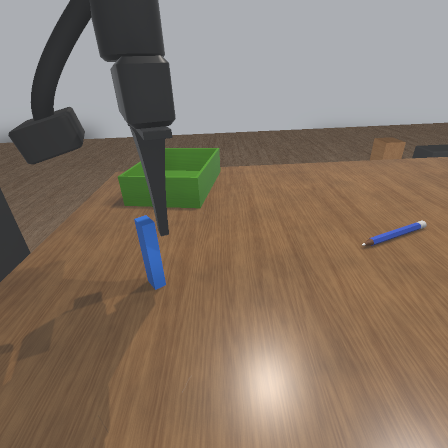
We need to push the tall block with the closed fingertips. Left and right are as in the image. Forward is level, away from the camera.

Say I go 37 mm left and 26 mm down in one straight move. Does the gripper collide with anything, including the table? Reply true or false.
true
